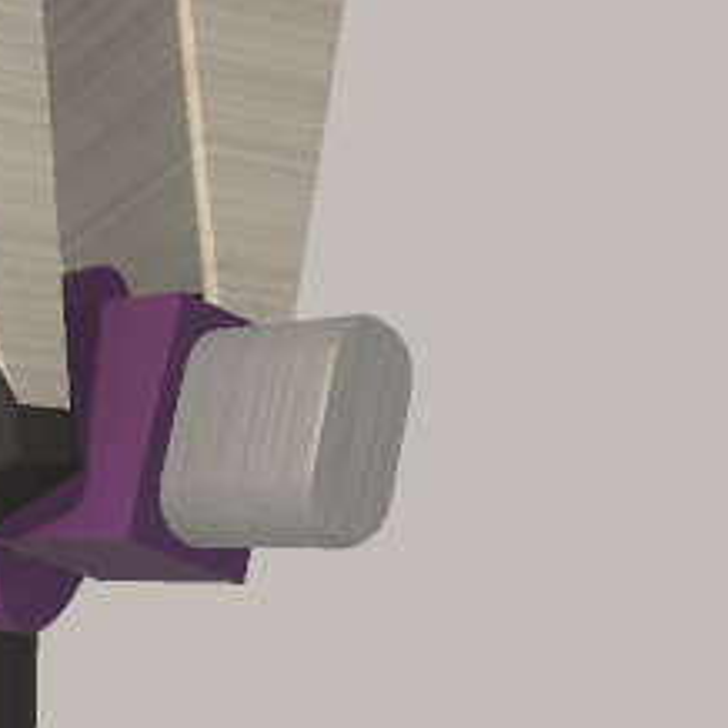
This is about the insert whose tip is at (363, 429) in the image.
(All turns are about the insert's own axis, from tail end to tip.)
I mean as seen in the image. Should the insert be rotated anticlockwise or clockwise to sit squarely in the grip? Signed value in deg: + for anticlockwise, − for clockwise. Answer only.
13
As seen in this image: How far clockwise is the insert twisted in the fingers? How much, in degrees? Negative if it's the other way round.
13
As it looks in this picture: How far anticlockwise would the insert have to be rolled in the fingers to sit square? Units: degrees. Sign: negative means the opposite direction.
13
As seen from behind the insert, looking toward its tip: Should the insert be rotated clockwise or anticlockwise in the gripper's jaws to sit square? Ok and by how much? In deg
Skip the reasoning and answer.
13° clockwise
